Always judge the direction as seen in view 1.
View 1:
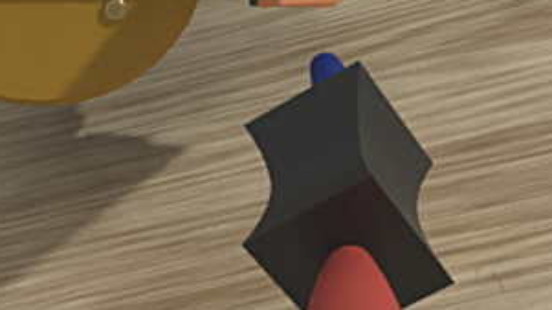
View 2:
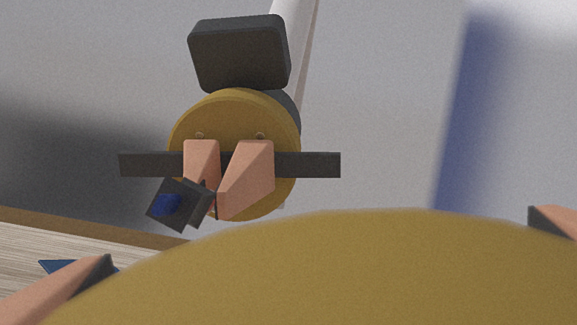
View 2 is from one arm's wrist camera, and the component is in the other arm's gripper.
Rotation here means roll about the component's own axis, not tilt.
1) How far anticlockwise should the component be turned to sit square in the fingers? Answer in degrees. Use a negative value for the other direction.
-27
